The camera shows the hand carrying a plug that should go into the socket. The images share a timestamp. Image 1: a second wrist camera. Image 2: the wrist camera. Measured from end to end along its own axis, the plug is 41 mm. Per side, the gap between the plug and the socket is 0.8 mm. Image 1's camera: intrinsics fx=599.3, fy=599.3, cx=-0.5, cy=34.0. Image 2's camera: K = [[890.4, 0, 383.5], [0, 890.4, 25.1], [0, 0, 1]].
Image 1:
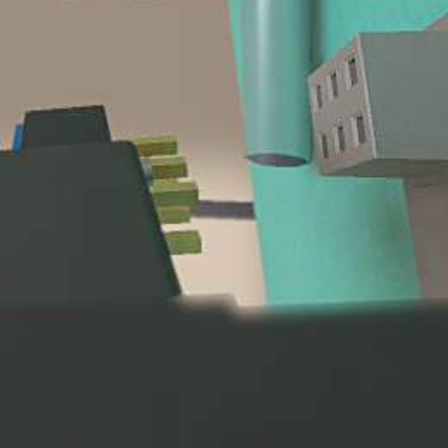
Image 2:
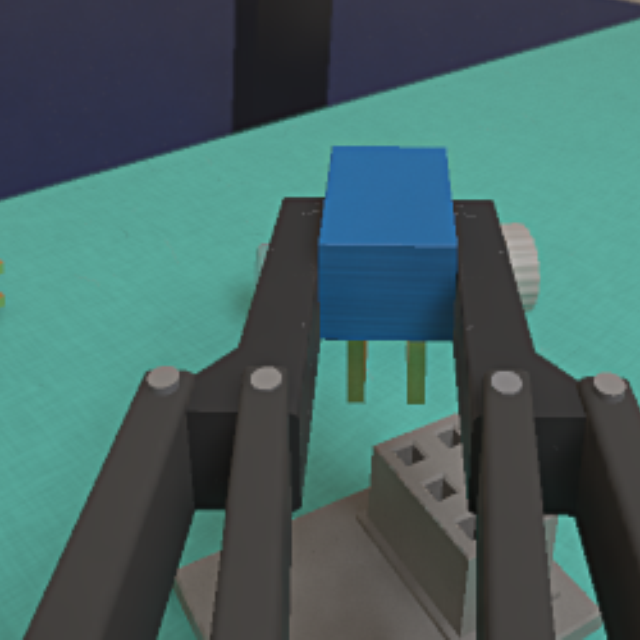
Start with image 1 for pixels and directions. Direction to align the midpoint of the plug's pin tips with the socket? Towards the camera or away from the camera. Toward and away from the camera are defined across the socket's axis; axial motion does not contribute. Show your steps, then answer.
Image 1: leading end at [187, 189], socket at [335, 111]
Image 2: leading end at [386, 356], socket at [462, 477]
Let g be the gap along the axis, d the offset away from image 1's camera, and s the offset downward in image 1
s ≈ 18.4 mm
In image 1 it looks 31.9 mm out along the axis: 0.96 g + 0.29 d - 0.02 s = 31.9
In image 2 it looks -18.8 mm across the axis (right is positive): -0.57 d - 0.82 s = -18.8
Solving: g = 31.6 mm, d = 6.5 mm
So: towards
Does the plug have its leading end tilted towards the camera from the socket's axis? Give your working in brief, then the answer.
If it were straight, the plug would be seen about 85° from end-on
It's seen about 81° from end-on
Its rear end leans 85 - 81 = 4° towards the camera, so its leading end points away from the camera
So: no
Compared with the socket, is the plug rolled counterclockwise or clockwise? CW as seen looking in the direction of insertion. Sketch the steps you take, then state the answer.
Across its leading end, its midline runs from [185, 159] to [188, 218]
Matched to the socket, that would run from [182, 156] to [192, 224]
So it's rolled about 33° clockwise
So: clockwise
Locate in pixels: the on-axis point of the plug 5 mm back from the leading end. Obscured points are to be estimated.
[165, 191]
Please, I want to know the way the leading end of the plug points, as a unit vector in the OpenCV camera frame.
[0.99, -0.10, -0.12]
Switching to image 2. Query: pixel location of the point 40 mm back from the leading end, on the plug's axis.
[388, 194]
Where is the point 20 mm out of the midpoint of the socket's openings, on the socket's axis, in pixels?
[470, 401]
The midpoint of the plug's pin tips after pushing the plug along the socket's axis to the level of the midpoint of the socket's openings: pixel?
[376, 479]
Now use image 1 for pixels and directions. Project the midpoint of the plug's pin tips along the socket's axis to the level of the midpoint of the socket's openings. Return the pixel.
[333, 194]
